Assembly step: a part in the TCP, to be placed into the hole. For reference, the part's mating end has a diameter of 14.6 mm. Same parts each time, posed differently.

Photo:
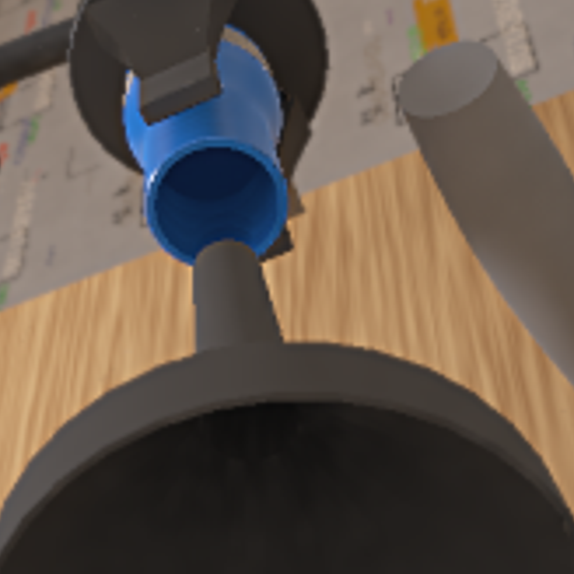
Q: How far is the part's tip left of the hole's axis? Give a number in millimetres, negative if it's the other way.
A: 0
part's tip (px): (227, 271)
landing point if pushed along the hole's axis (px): (216, 205)
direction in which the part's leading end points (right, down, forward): [0.00, -0.33, 0.94]

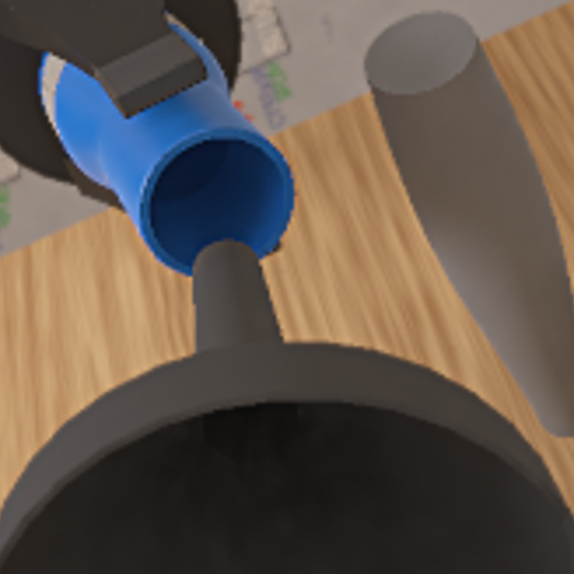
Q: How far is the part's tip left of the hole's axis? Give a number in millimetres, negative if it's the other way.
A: -1
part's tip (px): (227, 271)
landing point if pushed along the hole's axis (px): (220, 262)
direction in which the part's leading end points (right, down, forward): [0.00, -0.33, 0.94]

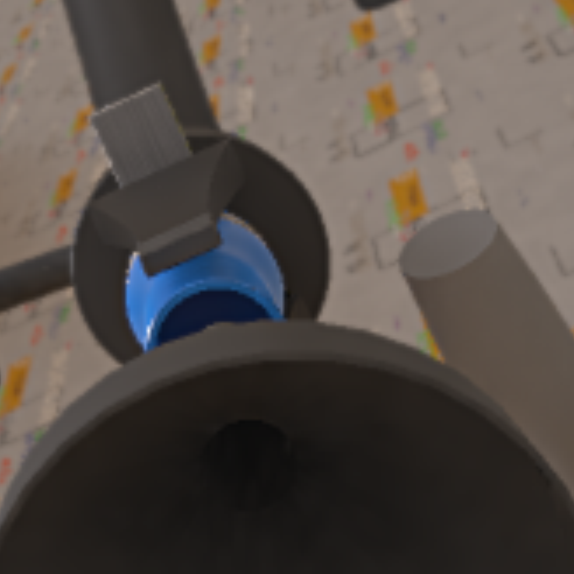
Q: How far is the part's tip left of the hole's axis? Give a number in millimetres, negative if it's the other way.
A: 0
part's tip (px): (225, 355)
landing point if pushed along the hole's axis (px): (218, 330)
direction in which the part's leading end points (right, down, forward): [-0.01, -0.16, 0.99]

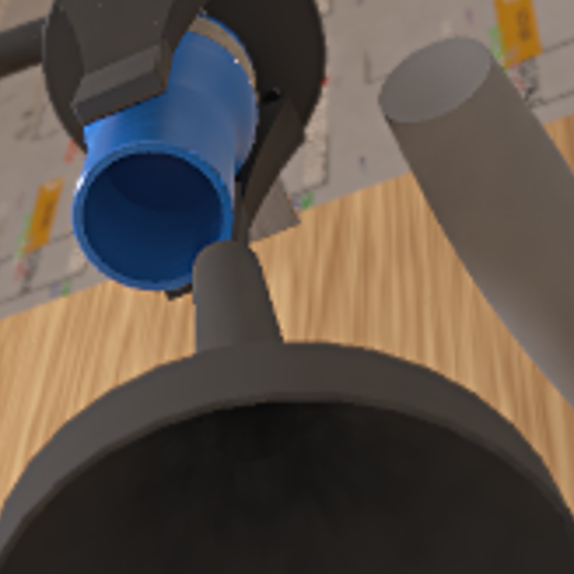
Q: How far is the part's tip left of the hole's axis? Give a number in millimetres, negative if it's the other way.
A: -13
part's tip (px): (227, 271)
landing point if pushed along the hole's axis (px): (227, 266)
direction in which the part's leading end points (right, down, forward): [0.00, -0.33, 0.94]

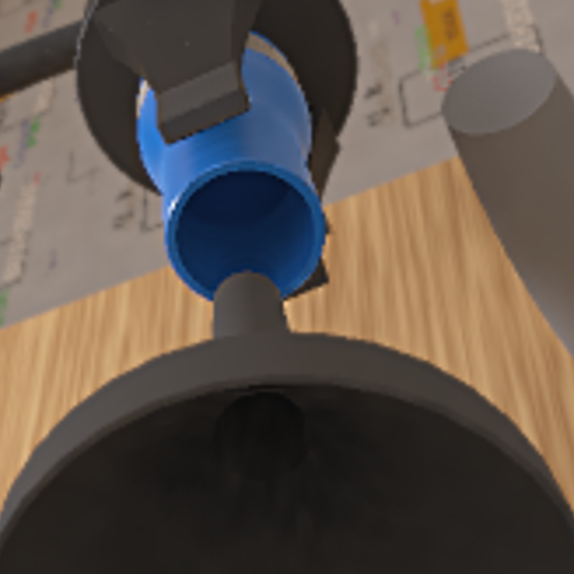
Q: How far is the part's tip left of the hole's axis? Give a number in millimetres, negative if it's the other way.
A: 2
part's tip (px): (247, 304)
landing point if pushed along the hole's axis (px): (245, 293)
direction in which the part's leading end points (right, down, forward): [0.04, -0.26, 0.96]
